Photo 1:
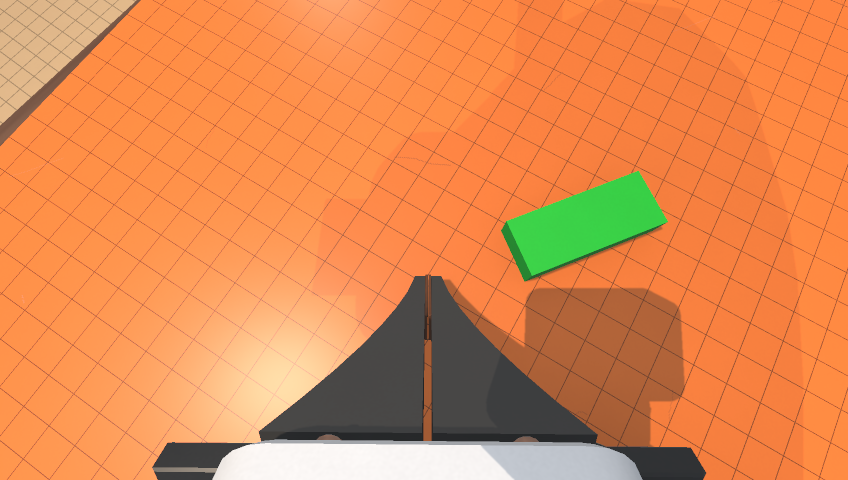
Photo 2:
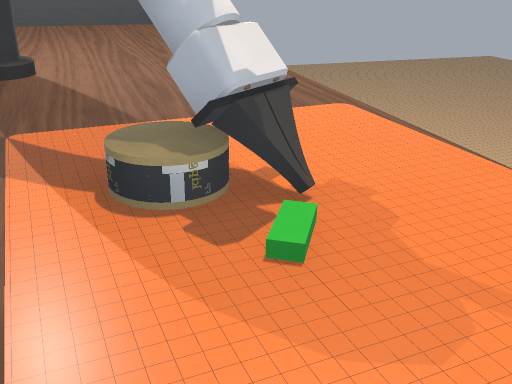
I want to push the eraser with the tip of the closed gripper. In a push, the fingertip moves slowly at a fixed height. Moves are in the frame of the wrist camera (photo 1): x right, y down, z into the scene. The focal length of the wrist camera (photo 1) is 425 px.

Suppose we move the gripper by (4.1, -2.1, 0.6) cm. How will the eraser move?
It slides, and turns clockwise by about 10° (seen from above).

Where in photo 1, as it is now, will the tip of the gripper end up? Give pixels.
(541, 226)

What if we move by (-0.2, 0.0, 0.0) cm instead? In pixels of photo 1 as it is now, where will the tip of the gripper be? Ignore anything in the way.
(422, 286)
